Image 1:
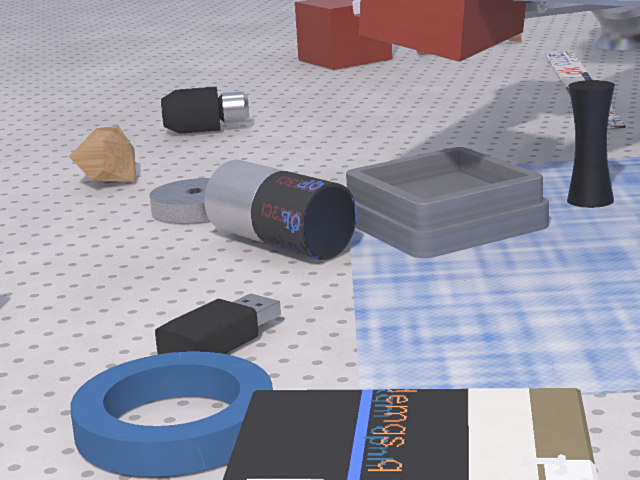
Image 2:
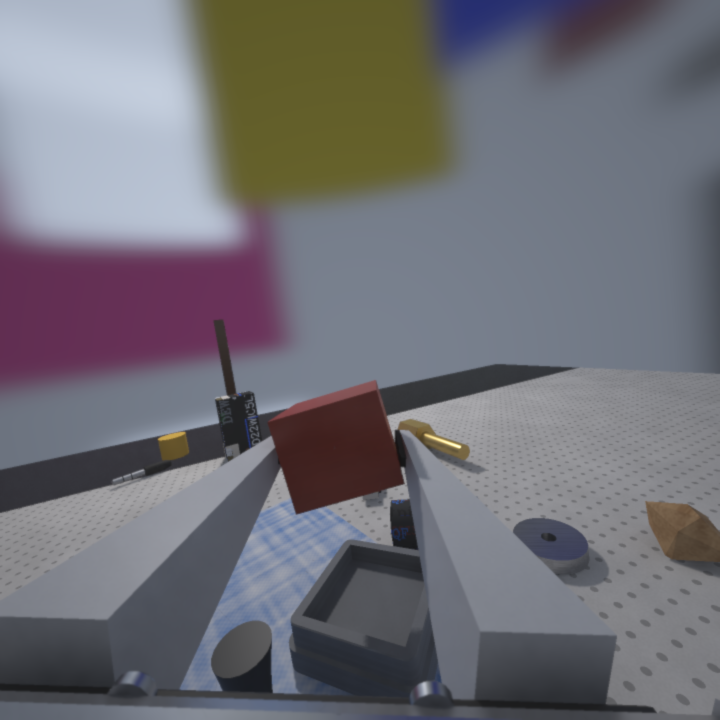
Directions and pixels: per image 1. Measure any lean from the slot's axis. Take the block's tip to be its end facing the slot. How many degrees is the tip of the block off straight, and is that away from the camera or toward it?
8°, away from the camera
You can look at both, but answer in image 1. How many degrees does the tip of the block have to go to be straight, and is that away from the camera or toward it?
8°, toward the camera
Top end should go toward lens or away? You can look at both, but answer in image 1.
away
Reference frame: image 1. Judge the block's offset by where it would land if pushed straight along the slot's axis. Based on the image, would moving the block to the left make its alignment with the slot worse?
No
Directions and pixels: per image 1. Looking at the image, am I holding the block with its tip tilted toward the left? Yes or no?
Yes
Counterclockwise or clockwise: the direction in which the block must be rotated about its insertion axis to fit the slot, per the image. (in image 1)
clockwise
